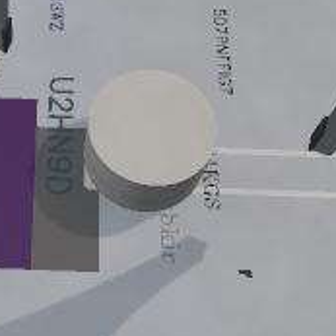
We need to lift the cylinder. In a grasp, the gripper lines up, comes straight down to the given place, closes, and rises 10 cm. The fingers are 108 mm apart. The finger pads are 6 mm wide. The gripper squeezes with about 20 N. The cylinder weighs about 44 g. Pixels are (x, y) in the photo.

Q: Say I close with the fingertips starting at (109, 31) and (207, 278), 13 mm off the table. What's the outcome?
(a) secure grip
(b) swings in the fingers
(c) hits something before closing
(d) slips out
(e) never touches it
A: a
